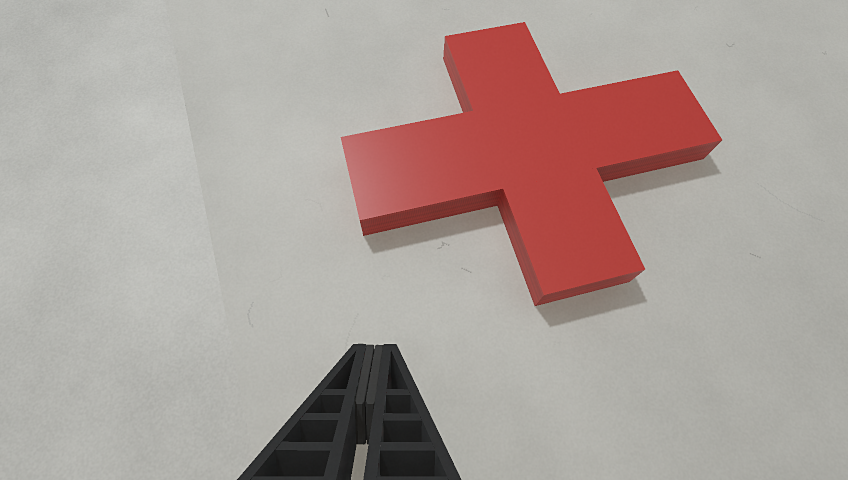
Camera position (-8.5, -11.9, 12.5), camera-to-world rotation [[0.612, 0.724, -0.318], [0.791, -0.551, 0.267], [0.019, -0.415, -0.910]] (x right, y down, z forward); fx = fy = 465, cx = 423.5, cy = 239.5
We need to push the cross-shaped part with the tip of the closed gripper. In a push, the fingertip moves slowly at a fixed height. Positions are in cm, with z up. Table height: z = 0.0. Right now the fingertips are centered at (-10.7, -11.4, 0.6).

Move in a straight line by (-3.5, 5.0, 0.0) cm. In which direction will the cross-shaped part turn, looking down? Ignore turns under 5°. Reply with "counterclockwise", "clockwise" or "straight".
clockwise

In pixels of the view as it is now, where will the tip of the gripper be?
(445, 166)

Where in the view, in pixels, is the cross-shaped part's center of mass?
(529, 148)
